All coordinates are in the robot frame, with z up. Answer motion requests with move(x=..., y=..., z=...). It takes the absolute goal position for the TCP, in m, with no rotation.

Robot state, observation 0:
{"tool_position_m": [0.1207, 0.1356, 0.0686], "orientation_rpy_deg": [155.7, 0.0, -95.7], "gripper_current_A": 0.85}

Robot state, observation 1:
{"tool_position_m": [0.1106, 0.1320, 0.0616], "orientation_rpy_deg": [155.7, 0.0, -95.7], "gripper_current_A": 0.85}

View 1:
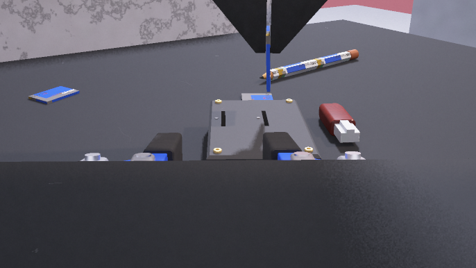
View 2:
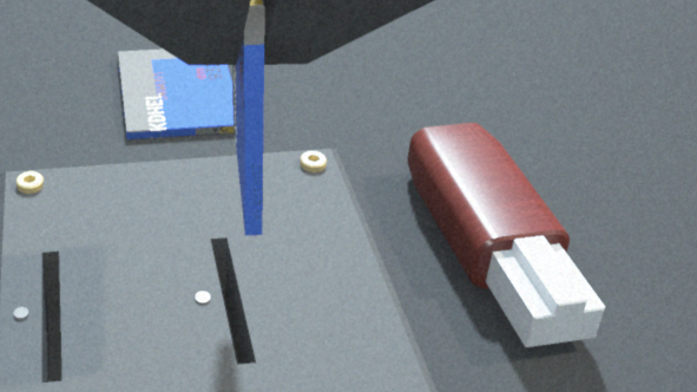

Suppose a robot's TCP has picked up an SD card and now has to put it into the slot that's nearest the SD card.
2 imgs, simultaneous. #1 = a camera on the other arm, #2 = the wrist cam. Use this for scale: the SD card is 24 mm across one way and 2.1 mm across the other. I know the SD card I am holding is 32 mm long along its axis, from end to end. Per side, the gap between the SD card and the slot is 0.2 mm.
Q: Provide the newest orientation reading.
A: [155.7, 0.0, -95.7]
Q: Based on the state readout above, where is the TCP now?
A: [0.1106, 0.1320, 0.0616]
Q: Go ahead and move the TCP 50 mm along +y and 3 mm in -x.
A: move(x=0.1076, y=0.1820, z=0.0616)
